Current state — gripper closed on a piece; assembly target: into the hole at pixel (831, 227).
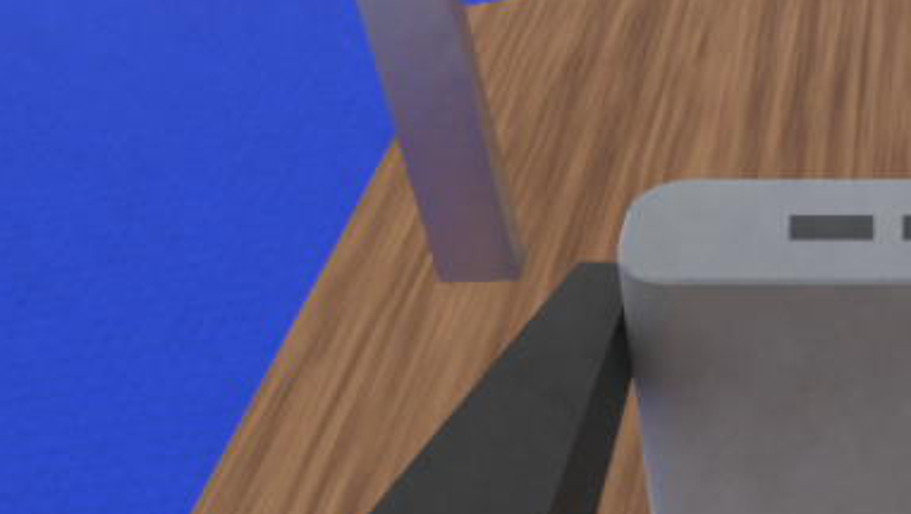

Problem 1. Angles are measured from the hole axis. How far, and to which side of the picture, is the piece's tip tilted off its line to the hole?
3° to the right
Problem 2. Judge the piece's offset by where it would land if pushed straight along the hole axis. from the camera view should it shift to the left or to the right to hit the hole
to the right
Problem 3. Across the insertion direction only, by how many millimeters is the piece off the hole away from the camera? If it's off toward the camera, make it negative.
-2.4 mm
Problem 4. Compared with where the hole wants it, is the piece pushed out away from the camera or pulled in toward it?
Pulled in
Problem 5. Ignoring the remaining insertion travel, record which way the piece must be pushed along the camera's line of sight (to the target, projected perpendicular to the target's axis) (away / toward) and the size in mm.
Away, 2.4 mm
